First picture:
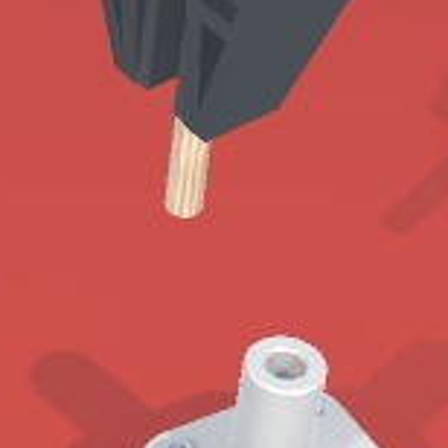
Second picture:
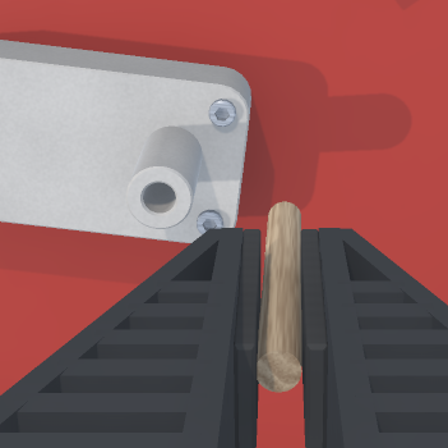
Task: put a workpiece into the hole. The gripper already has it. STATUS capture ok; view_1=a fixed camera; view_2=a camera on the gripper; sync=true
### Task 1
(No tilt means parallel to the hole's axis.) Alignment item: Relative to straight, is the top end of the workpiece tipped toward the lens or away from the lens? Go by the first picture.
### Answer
The top end is tipped 2° toward the lens.

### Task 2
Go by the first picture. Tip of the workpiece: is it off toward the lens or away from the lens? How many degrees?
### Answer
Away from the lens, 2°

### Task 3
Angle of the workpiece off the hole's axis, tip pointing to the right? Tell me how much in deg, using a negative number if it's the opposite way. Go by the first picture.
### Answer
+1

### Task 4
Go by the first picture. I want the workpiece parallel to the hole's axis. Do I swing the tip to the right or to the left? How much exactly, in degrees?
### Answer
Left, 1°

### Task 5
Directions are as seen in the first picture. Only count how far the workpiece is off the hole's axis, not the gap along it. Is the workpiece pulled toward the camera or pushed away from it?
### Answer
pushed

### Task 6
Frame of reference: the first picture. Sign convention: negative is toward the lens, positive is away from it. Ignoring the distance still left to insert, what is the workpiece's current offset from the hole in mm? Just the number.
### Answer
13.4
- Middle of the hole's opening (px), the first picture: (285, 363)
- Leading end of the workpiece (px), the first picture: (183, 204)
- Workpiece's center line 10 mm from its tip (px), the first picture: (189, 154)
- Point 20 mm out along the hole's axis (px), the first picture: (304, 263)
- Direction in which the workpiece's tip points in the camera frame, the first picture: [-0.02, 0.72, 0.69]
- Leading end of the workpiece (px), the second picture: (284, 217)
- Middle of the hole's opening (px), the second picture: (159, 198)
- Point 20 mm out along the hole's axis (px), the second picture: (145, 245)
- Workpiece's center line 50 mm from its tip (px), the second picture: (278, 369)
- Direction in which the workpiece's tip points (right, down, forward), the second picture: [0.02, -0.25, 0.97]
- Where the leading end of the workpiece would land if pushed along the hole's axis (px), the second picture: (284, 183)
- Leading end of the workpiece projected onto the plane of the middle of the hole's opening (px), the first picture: (172, 282)

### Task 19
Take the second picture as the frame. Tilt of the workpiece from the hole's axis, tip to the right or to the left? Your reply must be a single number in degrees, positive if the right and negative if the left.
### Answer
+1
